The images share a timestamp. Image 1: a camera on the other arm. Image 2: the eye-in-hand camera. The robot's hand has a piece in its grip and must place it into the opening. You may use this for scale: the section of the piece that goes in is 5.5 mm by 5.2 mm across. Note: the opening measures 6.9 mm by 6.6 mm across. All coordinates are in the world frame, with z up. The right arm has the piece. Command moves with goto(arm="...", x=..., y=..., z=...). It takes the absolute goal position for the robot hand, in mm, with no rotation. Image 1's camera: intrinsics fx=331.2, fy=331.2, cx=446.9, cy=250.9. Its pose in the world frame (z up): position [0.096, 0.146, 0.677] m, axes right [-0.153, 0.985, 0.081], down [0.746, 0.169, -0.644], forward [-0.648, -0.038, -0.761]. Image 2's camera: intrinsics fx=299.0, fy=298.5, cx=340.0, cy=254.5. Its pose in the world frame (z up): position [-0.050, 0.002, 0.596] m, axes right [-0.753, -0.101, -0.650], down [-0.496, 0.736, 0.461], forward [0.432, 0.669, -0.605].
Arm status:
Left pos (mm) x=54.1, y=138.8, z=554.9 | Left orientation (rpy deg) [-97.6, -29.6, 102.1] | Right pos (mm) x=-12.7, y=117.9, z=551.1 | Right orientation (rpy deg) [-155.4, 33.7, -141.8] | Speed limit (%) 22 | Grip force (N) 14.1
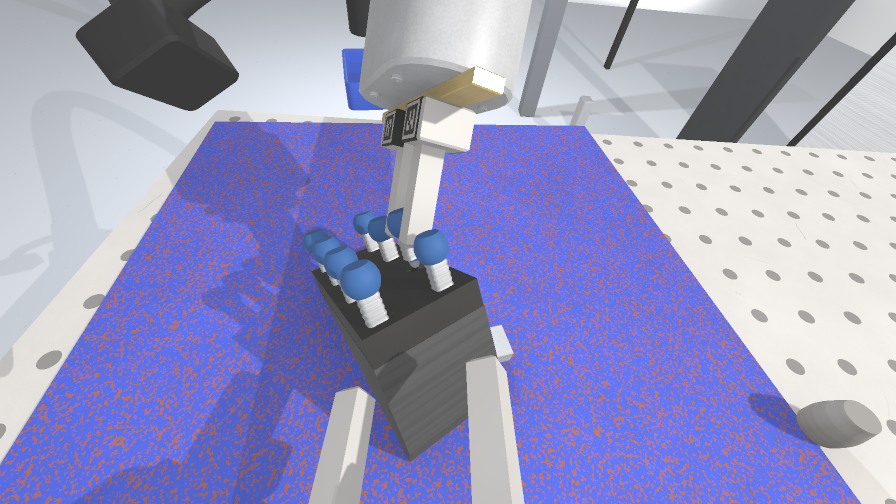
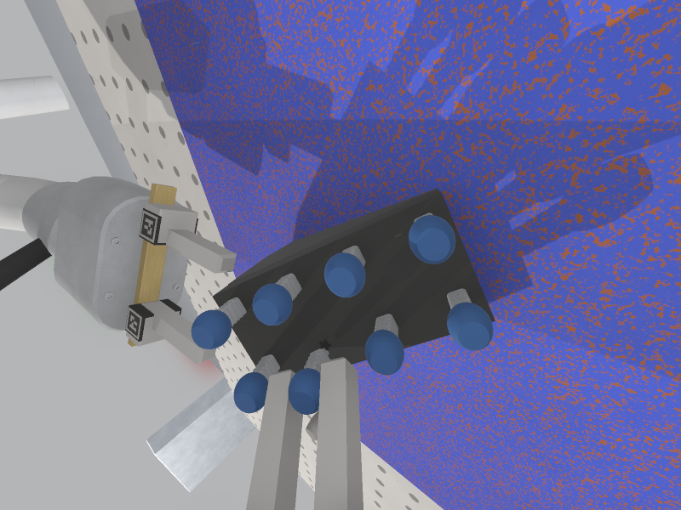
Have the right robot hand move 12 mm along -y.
goto(arm="right", x=-12.7, y=105.9, z=551.1)
